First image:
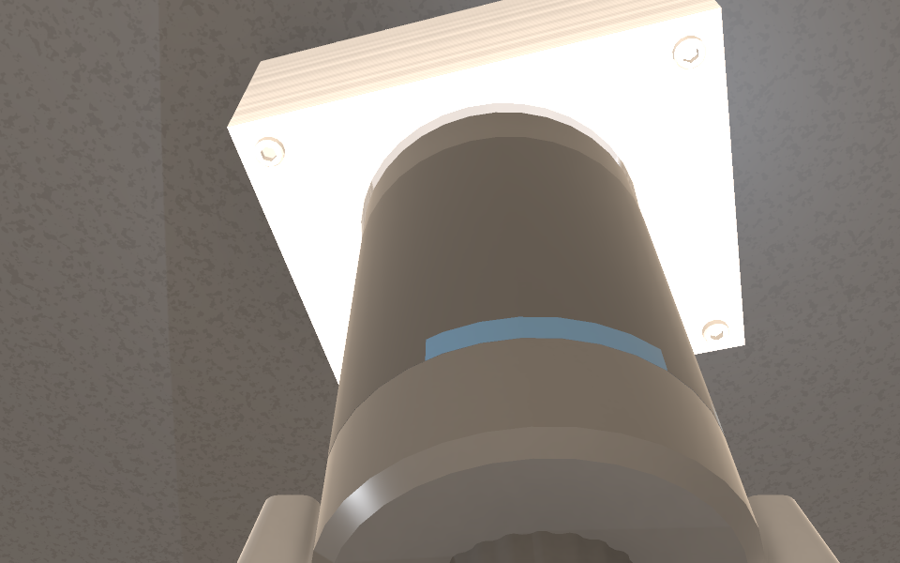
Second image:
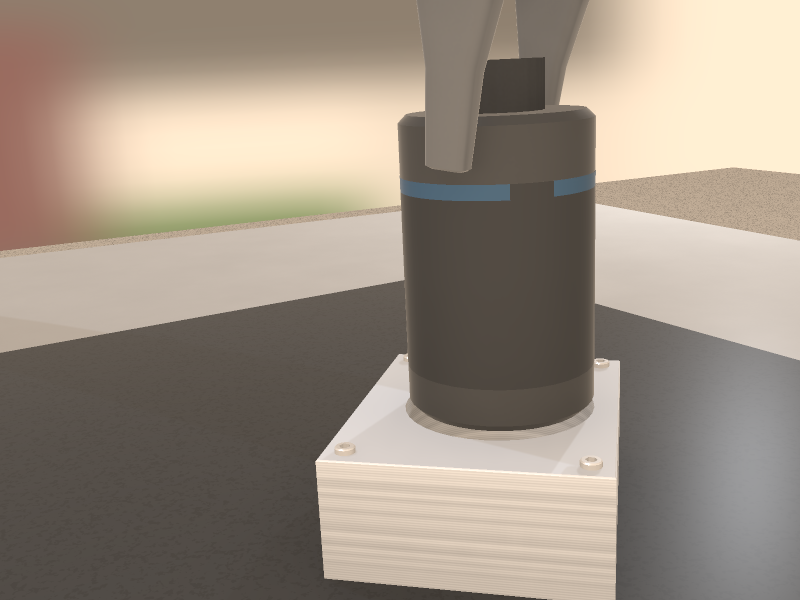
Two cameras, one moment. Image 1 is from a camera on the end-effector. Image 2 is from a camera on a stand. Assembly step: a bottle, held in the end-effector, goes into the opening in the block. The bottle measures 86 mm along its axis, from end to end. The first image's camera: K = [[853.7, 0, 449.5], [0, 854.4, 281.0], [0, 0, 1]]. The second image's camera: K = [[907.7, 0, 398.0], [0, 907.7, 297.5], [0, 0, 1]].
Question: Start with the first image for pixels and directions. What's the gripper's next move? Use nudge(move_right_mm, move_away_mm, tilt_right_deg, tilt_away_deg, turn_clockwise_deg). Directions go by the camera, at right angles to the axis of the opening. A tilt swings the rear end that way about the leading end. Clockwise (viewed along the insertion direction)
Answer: nudge(-0.1, 0.6, 0, 0, 0)
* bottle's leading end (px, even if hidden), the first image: (500, 234)
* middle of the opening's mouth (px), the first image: (499, 233)
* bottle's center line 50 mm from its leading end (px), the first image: (520, 438)
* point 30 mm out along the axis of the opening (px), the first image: (509, 338)
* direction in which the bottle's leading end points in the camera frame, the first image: [0.00, -0.57, 0.82]
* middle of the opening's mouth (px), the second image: (498, 403)
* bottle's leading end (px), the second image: (500, 398)
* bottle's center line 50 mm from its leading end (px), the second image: (497, 209)
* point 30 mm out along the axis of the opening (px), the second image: (496, 292)
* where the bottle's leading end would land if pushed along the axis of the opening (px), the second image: (500, 403)
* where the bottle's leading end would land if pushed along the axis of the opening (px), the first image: (500, 230)
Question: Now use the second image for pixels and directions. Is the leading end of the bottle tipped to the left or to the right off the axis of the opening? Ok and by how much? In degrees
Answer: 0°
